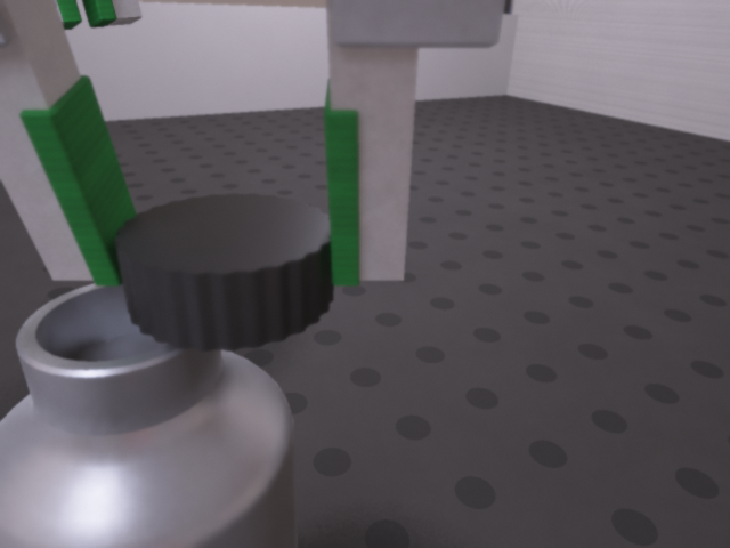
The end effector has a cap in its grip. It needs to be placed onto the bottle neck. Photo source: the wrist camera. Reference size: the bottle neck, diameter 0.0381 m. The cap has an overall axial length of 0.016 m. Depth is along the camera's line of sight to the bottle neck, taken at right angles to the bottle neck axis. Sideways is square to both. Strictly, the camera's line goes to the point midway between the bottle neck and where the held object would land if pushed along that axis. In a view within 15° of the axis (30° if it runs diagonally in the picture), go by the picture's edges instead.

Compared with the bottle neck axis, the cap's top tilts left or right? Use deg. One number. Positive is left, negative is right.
0.0
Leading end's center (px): [234, 294]
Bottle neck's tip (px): [121, 316]
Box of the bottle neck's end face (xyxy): [20, 276, 212, 370]
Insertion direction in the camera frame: [-0.04, 0.89, 0.45]
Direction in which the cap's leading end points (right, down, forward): [-0.04, 0.89, 0.45]
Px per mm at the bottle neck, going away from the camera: 2.4
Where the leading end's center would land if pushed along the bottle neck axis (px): [235, 306]
